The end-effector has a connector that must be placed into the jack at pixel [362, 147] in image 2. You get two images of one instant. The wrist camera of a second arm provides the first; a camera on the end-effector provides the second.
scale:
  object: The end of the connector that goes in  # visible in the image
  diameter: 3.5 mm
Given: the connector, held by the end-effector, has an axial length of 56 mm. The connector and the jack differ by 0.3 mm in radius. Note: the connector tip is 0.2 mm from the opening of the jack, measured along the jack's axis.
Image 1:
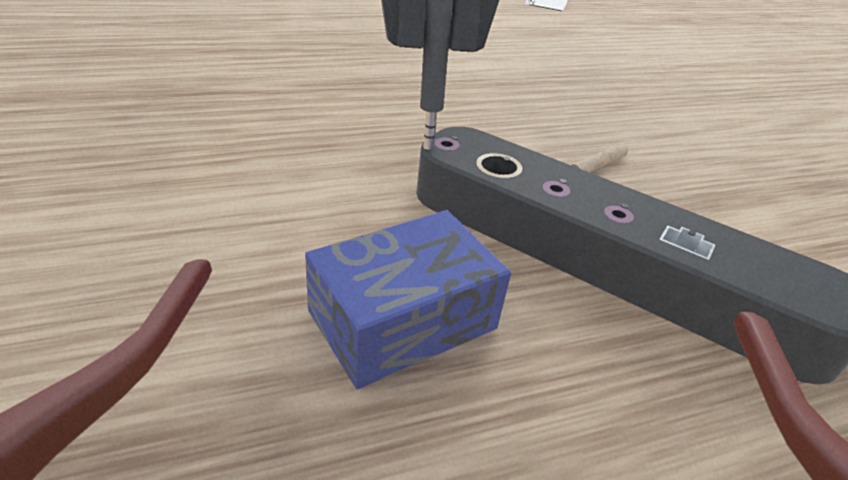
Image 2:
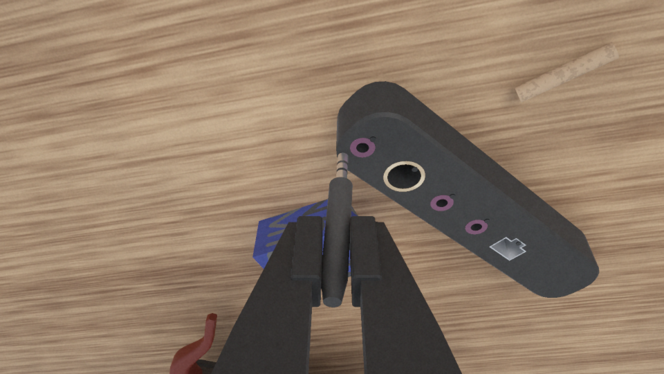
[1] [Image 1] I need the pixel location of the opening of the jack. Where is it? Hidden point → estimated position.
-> (446, 143)
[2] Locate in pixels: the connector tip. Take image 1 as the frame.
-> (429, 148)
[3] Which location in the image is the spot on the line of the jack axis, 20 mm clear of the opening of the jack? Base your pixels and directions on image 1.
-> (454, 84)
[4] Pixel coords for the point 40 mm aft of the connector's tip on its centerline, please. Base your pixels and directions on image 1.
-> (438, 18)
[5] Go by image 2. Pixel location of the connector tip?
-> (343, 155)
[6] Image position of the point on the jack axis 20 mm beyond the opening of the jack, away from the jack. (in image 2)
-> (363, 191)
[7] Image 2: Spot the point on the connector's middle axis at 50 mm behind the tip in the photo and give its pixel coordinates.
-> (333, 282)
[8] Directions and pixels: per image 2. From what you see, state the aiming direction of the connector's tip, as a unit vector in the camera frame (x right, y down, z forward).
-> [0.07, -0.70, 0.71]
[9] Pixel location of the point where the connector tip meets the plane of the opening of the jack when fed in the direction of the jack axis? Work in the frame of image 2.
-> (343, 155)
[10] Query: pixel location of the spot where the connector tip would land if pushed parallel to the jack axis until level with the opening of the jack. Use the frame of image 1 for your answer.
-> (428, 148)
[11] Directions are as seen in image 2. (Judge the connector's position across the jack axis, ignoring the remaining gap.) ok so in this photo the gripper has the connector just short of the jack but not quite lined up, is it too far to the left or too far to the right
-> too far to the left
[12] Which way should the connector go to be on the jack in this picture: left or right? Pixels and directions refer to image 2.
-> right
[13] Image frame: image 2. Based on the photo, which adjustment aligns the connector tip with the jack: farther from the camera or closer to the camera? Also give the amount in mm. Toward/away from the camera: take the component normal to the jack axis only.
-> closer, 3.2 mm
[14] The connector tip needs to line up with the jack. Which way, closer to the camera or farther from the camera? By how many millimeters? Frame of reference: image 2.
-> closer, 3.2 mm
